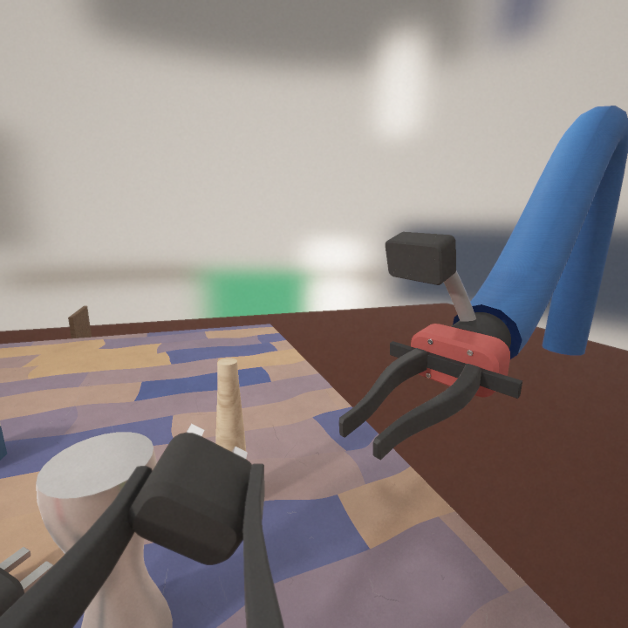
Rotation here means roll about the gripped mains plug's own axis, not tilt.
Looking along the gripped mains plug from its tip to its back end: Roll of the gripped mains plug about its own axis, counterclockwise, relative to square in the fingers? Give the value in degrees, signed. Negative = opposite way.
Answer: +32

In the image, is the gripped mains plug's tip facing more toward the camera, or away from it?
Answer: away
